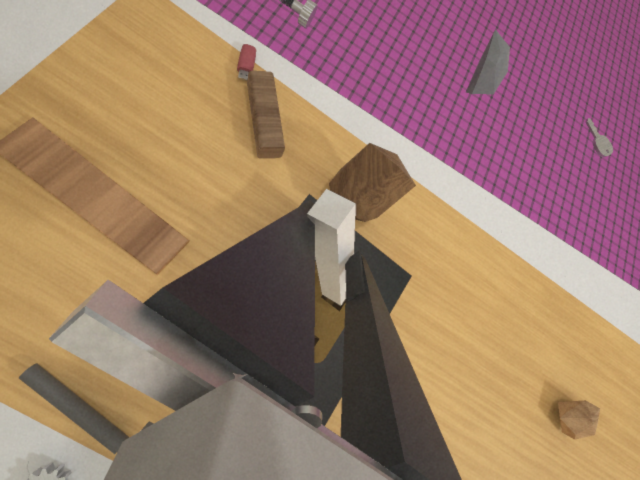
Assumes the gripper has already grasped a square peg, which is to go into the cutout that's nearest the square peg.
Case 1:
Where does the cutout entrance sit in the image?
x=336, y=294

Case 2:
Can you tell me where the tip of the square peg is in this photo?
x=337, y=290

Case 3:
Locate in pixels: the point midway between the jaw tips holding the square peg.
x=331, y=234

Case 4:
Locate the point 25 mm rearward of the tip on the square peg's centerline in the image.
x=336, y=271

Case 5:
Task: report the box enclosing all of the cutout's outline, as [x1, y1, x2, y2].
[320, 277, 352, 311]

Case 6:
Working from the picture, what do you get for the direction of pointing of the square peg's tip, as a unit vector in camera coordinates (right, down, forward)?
[0.06, 0.47, 0.88]

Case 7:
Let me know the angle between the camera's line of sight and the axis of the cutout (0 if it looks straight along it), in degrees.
19.7

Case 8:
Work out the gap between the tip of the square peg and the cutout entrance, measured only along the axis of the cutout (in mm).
9.0

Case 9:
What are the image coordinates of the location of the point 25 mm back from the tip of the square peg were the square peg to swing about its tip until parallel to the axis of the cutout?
x=355, y=286

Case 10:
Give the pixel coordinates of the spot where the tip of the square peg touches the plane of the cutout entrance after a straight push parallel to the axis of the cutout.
x=331, y=292

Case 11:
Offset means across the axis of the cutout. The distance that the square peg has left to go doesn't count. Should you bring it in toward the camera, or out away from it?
Out away from it

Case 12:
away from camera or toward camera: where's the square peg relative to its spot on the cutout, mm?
toward camera, 2.4 mm

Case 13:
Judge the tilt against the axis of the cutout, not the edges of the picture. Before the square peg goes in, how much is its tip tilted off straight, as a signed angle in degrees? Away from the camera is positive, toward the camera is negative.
+16.4°

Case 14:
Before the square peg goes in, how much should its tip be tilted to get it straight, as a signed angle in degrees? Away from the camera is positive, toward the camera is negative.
-16.4°

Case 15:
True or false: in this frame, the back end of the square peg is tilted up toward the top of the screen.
True

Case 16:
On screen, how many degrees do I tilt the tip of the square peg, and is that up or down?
19.5°, up
